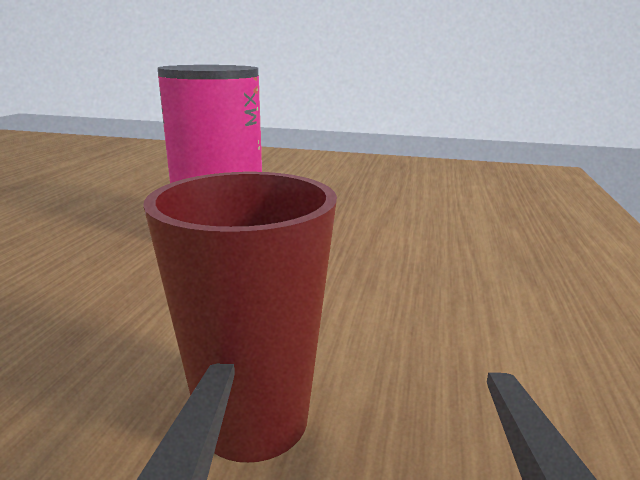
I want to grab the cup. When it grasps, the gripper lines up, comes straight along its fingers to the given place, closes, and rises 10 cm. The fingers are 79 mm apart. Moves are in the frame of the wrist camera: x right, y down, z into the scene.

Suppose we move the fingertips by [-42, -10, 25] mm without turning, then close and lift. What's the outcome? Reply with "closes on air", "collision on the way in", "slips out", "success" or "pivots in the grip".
success

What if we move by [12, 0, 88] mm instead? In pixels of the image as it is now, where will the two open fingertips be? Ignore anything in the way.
[289, 321] and [449, 326]

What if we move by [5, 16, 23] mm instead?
[258, 395] and [478, 402]

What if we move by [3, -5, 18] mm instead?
[252, 341] and [478, 348]

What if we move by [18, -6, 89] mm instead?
[302, 310] and [461, 314]

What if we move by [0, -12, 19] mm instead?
[242, 321] and [468, 328]

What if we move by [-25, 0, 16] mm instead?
[169, 356] and [397, 363]

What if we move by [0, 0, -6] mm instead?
[230, 374] and [494, 382]

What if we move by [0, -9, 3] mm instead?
[235, 338] and [484, 346]
